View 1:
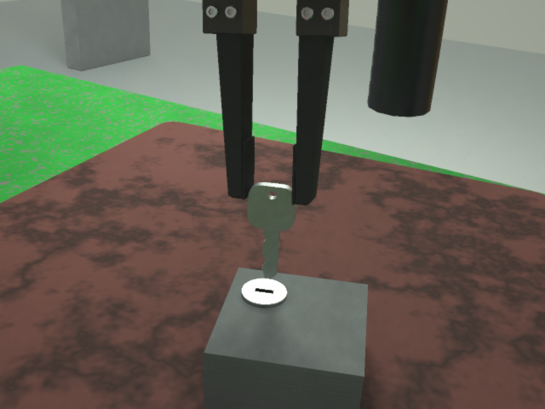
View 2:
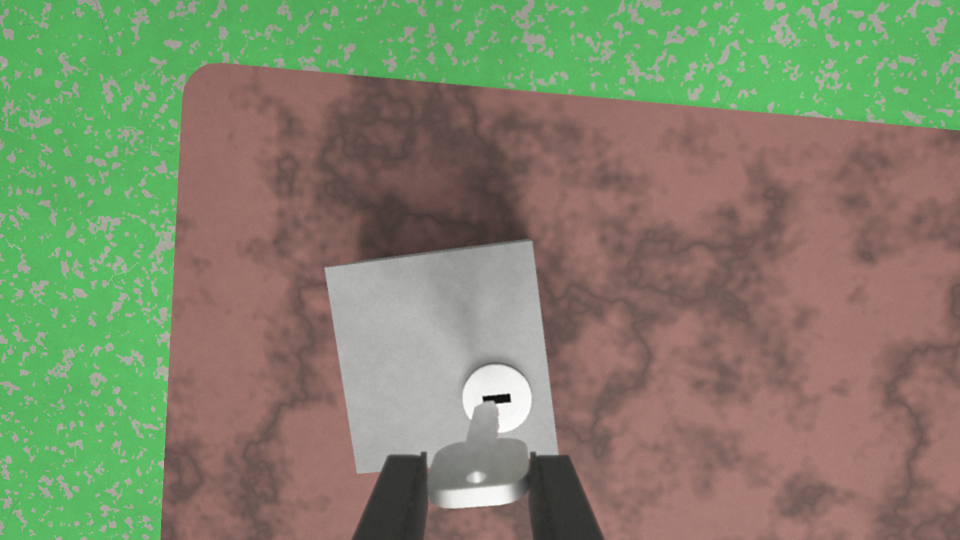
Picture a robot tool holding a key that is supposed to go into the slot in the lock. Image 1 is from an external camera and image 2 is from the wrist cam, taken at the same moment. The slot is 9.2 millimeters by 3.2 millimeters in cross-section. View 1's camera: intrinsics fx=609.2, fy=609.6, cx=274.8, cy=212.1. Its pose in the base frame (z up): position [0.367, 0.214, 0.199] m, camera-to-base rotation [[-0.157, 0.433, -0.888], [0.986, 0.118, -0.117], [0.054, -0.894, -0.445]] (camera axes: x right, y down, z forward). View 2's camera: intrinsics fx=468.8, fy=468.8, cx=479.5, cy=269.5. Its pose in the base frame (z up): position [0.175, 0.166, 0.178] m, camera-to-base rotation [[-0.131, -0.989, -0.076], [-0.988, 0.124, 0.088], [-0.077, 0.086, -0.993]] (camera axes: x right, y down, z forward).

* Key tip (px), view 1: [267, 277]
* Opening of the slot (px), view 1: [264, 290]
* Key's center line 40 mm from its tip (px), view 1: [272, 201]
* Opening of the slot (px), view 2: [496, 399]
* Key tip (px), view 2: [489, 405]
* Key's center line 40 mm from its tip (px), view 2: [478, 476]
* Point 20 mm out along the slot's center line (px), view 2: [493, 425]
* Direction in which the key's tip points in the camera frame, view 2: [0.08, -0.09, 0.99]
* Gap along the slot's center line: 8.8 mm
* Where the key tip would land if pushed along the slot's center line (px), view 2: [491, 395]
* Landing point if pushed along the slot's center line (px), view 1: [266, 293]
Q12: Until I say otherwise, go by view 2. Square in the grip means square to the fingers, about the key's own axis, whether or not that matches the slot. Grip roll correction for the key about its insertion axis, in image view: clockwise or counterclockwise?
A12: clockwise
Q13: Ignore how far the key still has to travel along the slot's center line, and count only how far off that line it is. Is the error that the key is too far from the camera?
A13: No
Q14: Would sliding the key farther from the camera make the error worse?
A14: No
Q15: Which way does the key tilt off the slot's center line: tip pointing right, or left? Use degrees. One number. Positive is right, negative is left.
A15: 0.0
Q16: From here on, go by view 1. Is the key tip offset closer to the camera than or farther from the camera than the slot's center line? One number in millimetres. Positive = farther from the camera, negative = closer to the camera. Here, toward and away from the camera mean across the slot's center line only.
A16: -1.7
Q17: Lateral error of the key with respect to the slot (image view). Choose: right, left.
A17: Right
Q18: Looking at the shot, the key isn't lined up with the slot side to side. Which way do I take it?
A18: Left
